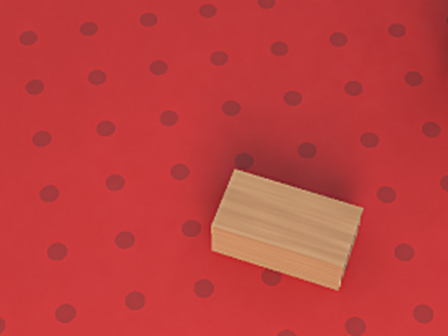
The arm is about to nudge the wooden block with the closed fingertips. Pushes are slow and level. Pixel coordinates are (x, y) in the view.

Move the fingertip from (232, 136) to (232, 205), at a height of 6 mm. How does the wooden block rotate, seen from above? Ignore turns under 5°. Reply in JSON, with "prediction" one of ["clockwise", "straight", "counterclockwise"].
{"prediction": "counterclockwise"}
